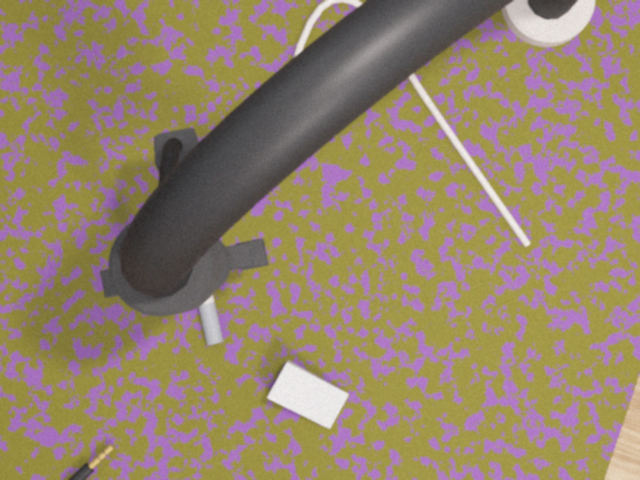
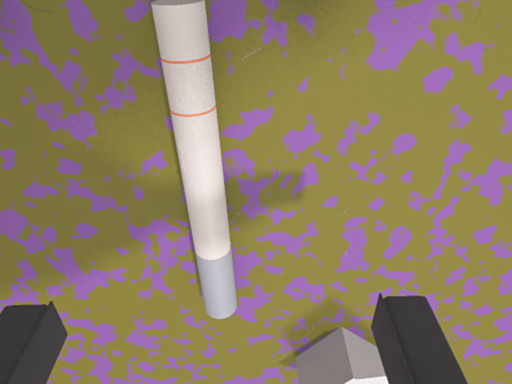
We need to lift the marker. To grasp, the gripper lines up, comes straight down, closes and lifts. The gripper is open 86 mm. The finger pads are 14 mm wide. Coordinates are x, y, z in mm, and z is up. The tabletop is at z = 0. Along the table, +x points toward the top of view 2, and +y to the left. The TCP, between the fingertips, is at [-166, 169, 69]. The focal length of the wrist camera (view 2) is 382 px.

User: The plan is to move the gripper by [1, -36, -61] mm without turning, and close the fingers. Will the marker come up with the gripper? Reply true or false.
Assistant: false
